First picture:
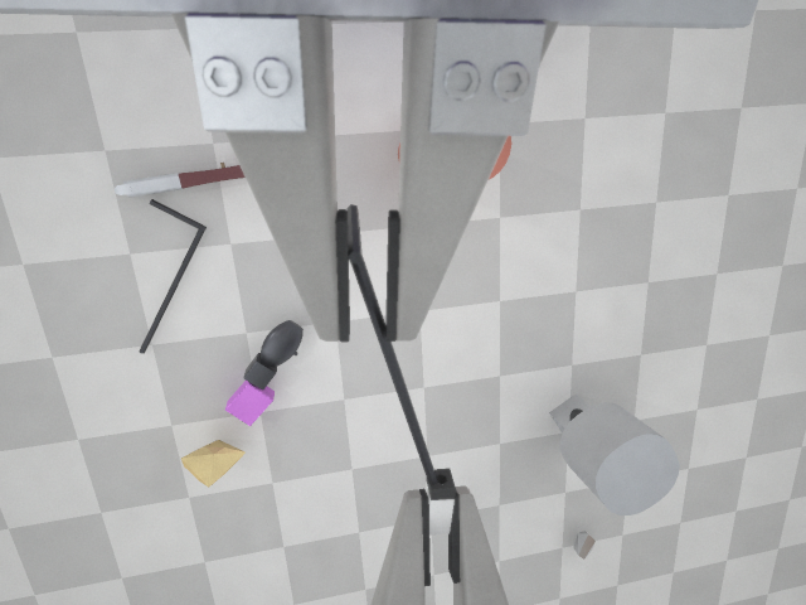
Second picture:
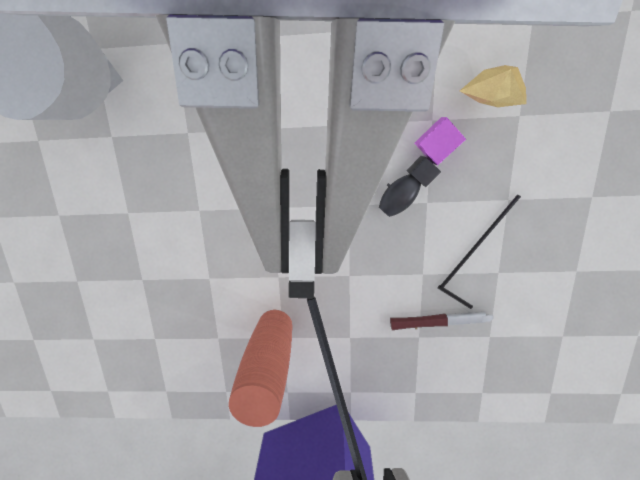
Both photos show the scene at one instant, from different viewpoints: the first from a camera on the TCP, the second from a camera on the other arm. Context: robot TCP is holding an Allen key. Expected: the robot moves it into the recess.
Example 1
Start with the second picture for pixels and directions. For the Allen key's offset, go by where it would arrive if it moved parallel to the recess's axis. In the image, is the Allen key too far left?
No

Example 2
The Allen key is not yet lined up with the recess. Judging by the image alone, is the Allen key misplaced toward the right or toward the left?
Toward the right

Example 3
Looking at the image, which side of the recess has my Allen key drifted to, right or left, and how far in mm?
Right, 3.0 mm

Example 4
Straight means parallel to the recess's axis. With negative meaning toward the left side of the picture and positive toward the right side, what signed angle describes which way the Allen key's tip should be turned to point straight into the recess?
+17°

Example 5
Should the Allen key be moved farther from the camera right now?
Yes

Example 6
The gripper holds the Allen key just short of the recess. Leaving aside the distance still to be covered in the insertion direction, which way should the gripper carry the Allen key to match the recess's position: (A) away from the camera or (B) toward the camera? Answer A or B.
A
